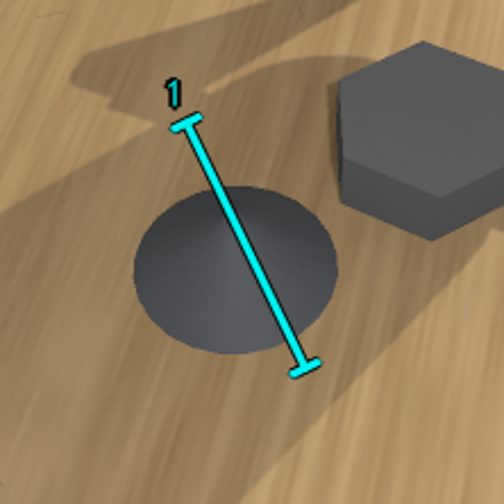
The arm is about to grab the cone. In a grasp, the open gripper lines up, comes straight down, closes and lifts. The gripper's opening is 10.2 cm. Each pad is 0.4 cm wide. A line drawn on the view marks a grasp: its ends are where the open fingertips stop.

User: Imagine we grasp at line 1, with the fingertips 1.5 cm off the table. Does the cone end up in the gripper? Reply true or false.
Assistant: false
